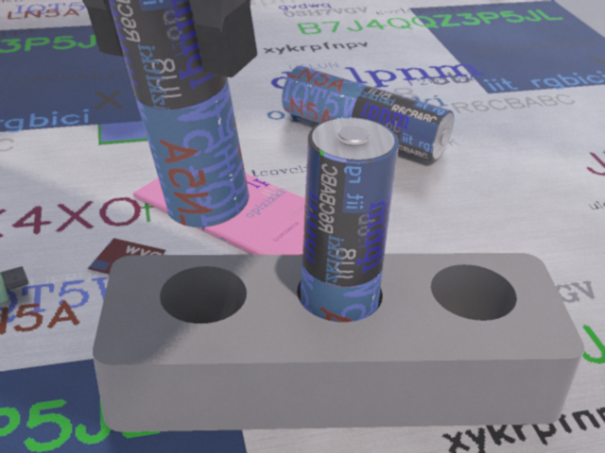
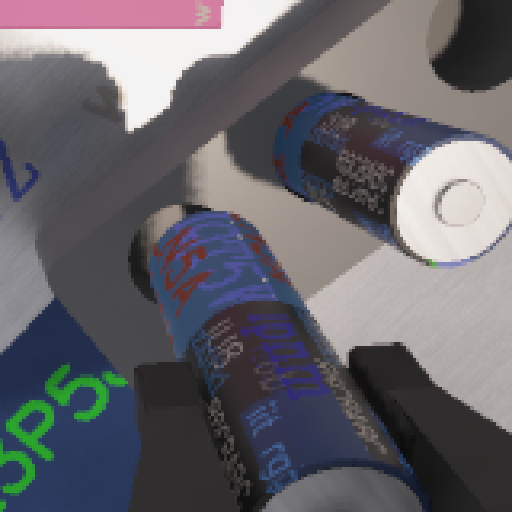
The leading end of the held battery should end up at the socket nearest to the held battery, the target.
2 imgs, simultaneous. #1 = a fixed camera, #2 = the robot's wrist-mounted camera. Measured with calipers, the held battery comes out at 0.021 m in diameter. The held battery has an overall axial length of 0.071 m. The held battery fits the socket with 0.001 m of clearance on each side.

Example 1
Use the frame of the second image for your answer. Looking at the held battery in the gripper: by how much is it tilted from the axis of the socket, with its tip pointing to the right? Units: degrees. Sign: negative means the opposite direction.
+4

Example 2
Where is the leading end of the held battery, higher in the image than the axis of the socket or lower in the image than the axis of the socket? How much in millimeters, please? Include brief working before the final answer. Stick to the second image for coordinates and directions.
Tip at (207, 264), socket at (183, 257)
Gap along the axis ≈ 25.1 mm
Pushed straight in, it lands at (172, 228)
Its miss has a component of 29.6 px toward the top of the picture
Scale that way ≈ 4.67 px/mm
Offset = 29.6 / 4.67 = 6.3 mm
=> 6.3 mm higher

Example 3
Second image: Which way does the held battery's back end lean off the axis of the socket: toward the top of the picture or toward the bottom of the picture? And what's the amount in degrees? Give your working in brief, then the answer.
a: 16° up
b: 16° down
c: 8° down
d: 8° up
Tip at (207, 264)
50 mm back along its center line: (285, 428)
If it were straight, that would be at (320, 381)
The difference has a component of 49.0 px toward the bottom of the picture
At about 7.12 px/mm, that's 49.0 / 7.12 = 6.9 mm
Its back end leans asin(6.9 / 50) = 8° that way, so its tip points toward the top of the picture
=> c

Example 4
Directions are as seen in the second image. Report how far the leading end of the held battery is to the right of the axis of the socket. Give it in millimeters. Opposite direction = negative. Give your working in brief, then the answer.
Tip at (207, 264), socket at (183, 257)
Gap along the axis ≈ 25.1 mm
Pushed straight in, it lands at (172, 228)
Its miss has a component of 12.3 px to the left
Scale that way ≈ 4.76 px/mm
Offset = 12.3 / 4.76 = 2.6 mm
=> -2.6
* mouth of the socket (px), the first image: (203, 293)
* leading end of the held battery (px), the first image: (208, 201)
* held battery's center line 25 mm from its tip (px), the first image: (188, 117)
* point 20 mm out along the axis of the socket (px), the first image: (200, 233)
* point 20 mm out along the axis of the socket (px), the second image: (210, 288)
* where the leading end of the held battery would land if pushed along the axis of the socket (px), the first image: (211, 277)

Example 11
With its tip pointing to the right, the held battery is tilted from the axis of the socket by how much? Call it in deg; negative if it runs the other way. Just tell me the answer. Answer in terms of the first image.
+8

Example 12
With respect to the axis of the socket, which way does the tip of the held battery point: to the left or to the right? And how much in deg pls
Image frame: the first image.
8° right

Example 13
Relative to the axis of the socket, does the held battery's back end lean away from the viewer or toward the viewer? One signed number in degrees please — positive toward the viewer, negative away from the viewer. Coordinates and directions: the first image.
+3

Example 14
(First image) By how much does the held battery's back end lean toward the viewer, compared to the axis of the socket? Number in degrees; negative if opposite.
+3
